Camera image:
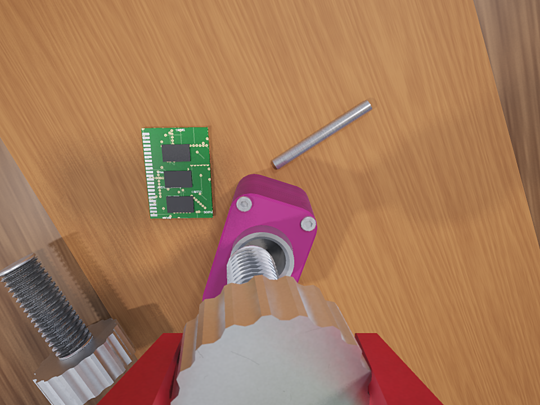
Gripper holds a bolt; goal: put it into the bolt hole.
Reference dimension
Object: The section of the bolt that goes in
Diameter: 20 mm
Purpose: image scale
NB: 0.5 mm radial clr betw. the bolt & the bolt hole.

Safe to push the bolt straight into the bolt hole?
No. Swing the bolt's back end 7 deg left, pivoting on its tip. Shift the bolt 4.7 mm right and 2.1 mm farther from the camera. Then slide it straight in.
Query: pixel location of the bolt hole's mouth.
[261, 262]
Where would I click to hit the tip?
[250, 266]
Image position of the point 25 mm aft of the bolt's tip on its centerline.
[256, 297]
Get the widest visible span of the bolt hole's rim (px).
48
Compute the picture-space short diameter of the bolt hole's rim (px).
44
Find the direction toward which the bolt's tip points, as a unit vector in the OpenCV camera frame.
[-0.12, -0.28, 0.95]
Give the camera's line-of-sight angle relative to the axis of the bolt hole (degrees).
25
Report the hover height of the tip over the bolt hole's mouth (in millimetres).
9.5
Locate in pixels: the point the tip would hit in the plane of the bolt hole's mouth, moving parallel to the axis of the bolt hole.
[251, 257]
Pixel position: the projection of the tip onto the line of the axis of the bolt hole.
[261, 272]
